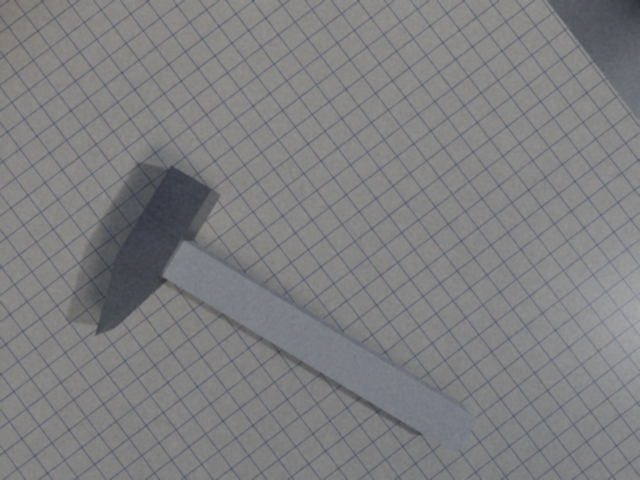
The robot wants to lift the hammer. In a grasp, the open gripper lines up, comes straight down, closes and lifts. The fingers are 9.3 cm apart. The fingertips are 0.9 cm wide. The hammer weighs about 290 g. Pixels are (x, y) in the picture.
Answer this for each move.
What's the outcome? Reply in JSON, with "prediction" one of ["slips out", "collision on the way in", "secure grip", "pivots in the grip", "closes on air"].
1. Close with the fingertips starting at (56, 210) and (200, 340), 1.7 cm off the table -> {"prediction": "secure grip"}
